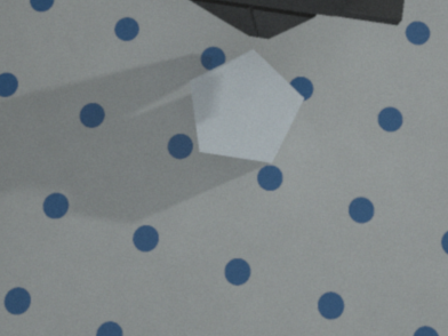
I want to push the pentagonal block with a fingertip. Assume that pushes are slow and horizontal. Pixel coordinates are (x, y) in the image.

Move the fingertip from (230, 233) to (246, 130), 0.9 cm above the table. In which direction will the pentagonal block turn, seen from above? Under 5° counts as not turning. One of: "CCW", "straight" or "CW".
straight
